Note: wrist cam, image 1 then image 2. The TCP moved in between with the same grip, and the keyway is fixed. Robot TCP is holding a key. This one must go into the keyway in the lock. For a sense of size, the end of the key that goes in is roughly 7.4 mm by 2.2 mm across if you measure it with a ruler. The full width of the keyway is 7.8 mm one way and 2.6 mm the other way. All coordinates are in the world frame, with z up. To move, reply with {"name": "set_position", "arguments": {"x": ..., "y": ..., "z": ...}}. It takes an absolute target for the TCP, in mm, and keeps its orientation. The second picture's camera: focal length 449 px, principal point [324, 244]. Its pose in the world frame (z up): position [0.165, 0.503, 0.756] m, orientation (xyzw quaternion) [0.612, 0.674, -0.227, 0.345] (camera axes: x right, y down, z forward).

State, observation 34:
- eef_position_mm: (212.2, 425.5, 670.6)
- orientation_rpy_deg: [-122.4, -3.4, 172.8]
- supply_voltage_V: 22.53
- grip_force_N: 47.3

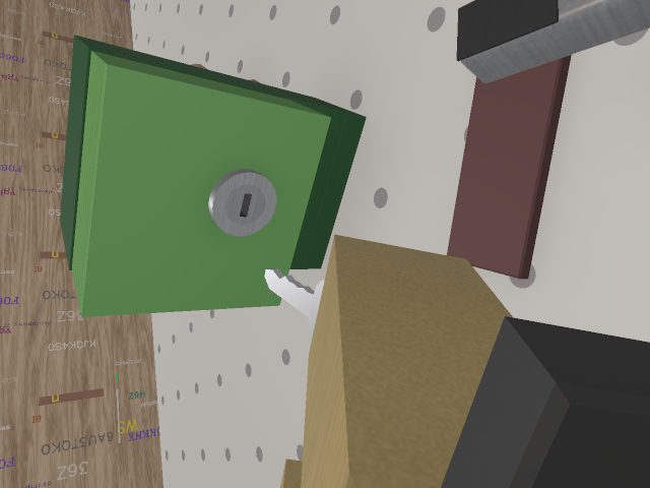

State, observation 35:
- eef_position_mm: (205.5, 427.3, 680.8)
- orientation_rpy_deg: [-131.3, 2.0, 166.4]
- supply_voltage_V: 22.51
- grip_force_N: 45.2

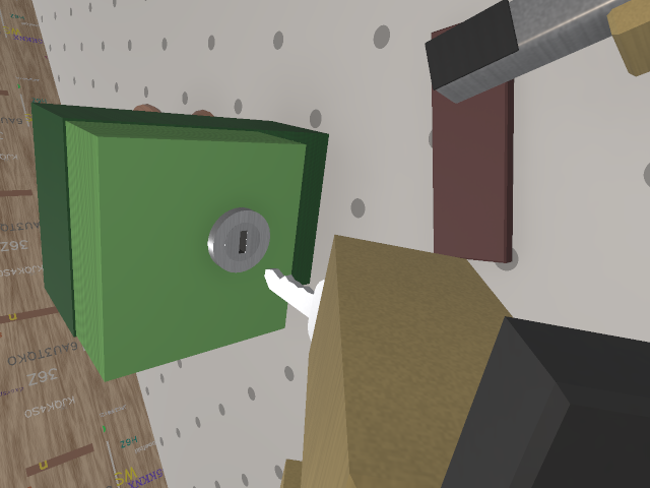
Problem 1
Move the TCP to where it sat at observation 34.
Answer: {"name": "set_position", "arguments": {"x": 212.2, "y": 425.5, "z": 670.6}}

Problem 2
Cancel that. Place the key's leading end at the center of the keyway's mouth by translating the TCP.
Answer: {"name": "set_position", "arguments": {"x": 199.9, "y": 407.3, "z": 676.8}}
